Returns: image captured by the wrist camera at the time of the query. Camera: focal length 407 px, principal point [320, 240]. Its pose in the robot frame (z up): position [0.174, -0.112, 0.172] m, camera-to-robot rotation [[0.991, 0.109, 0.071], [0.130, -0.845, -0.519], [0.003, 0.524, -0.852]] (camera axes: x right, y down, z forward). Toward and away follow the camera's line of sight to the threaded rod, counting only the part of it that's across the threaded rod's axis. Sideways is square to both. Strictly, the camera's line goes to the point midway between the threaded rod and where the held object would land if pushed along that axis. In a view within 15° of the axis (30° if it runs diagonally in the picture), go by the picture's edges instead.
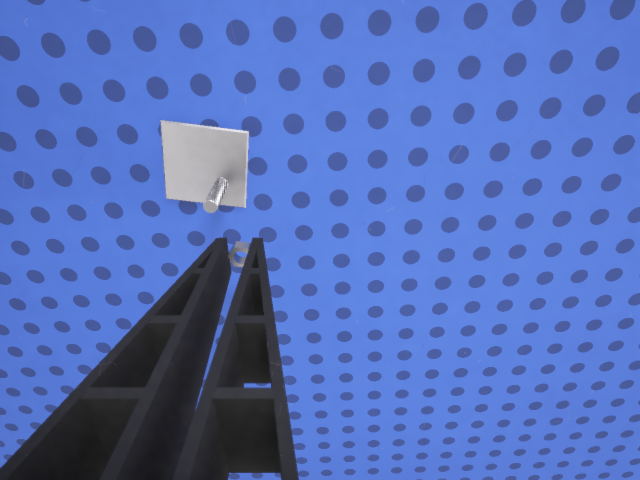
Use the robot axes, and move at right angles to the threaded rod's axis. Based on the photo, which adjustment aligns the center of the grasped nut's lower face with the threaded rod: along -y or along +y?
+y
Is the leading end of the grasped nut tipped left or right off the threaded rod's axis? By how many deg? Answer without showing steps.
Right, 0.1 deg
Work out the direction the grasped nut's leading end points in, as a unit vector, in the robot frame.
[0.00, 0.00, -1.00]
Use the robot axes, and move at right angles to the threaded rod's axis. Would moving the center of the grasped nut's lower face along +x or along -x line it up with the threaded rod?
-x
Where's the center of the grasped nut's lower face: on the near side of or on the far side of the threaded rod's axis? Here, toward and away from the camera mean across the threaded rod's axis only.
Far side
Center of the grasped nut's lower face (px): [242, 250]
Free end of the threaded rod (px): [210, 207]
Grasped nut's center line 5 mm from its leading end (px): [241, 257]
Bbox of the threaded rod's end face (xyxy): [202, 200, 217, 213]
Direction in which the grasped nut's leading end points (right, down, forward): [0.00, -0.53, 0.85]
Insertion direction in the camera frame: [0.00, -0.52, 0.85]
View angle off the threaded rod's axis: 30.5 deg
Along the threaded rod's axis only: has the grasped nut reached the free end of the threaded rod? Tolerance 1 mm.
Yes
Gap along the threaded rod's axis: 0.6 mm
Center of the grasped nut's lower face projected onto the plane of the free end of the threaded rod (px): [243, 250]
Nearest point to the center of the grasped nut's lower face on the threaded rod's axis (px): [209, 207]
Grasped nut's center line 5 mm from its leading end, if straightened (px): [241, 257]
